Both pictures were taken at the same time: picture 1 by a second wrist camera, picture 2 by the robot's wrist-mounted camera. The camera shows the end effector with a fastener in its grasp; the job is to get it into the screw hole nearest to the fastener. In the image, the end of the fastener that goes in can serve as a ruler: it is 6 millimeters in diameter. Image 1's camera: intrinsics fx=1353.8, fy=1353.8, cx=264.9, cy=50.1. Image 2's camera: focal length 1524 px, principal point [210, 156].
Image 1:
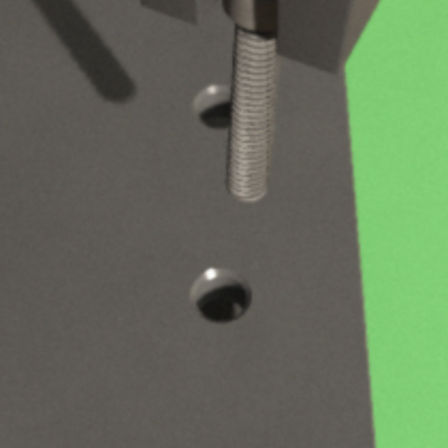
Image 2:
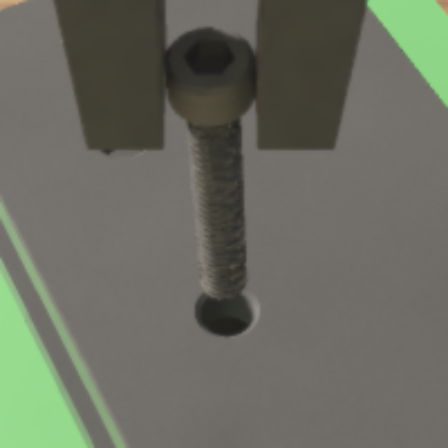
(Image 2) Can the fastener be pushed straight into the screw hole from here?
Not yet. Move the fastener 7.4 mm to the far side. Then slide it straight in.

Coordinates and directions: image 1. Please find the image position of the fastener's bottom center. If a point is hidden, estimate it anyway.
[246, 185]

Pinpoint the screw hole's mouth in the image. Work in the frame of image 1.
[220, 295]

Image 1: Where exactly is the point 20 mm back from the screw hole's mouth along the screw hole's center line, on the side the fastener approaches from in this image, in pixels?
[220, 219]

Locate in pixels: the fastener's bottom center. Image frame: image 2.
[223, 280]

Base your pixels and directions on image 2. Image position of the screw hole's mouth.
[227, 310]

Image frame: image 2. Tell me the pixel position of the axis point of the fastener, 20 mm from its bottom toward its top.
[217, 185]

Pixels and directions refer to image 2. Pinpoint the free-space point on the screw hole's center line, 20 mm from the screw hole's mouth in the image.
[225, 223]

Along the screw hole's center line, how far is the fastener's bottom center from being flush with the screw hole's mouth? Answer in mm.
18.4 mm

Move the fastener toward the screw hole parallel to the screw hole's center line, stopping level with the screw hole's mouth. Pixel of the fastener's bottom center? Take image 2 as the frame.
[225, 357]

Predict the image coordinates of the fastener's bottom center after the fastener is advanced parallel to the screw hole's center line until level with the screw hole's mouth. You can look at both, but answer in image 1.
[244, 256]
